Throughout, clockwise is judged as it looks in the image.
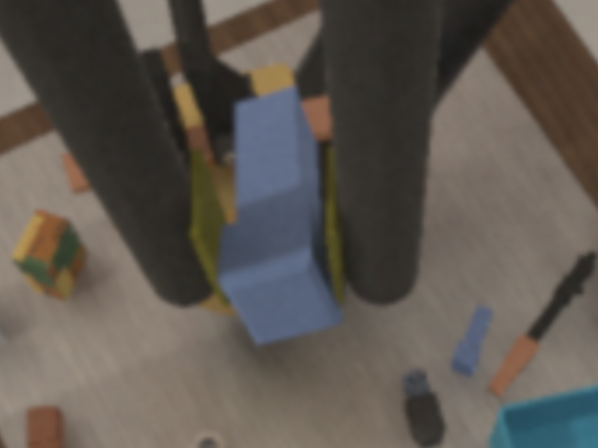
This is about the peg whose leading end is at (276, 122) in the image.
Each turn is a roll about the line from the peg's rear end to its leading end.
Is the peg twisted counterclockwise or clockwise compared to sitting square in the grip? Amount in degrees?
Counterclockwise, 15 degrees

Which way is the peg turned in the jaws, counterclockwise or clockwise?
Counterclockwise
